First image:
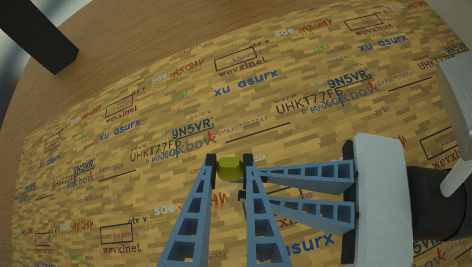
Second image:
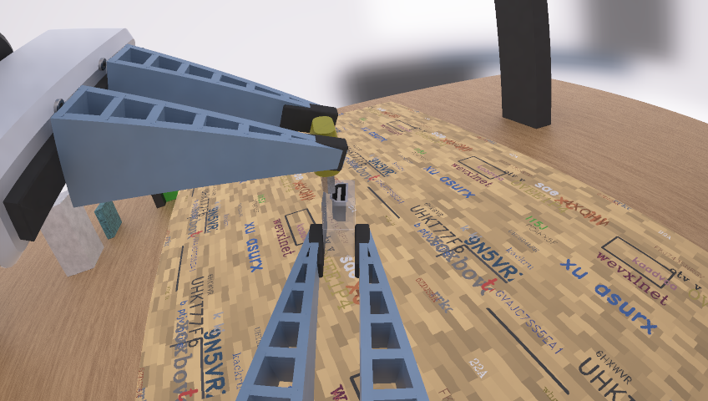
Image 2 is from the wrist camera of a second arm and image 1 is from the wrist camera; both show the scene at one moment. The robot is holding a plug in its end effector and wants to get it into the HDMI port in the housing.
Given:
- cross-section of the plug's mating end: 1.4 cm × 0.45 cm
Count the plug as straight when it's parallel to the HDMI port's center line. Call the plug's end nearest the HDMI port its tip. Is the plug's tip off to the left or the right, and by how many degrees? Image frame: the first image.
The left, 14°
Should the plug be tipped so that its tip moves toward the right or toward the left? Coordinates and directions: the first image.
Its tip should move toward the right.
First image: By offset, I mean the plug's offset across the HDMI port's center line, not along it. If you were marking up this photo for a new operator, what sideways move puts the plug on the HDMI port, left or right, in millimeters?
Right, 1 mm
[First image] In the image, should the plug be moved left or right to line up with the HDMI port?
Right
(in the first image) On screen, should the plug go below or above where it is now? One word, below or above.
above
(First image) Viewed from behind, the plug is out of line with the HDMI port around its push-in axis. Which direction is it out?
Counterclockwise
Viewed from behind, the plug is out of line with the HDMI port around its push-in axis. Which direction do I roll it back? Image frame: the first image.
Clockwise
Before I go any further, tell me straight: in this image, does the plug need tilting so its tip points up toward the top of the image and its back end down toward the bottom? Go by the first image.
No
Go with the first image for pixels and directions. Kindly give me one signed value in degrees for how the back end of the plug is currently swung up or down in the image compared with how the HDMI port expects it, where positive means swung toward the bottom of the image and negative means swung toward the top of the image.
+3°
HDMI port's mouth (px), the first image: (234, 174)
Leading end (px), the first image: (230, 178)
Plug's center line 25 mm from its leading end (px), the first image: (229, 162)
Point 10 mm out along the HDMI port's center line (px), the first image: (230, 168)
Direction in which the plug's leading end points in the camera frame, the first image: [0.01, 0.54, 0.84]
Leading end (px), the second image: (327, 182)
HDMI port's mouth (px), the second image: (339, 192)
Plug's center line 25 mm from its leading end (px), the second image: (323, 127)
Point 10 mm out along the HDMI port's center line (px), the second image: (338, 168)
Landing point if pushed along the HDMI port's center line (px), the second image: (327, 191)
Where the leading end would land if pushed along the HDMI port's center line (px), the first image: (232, 180)
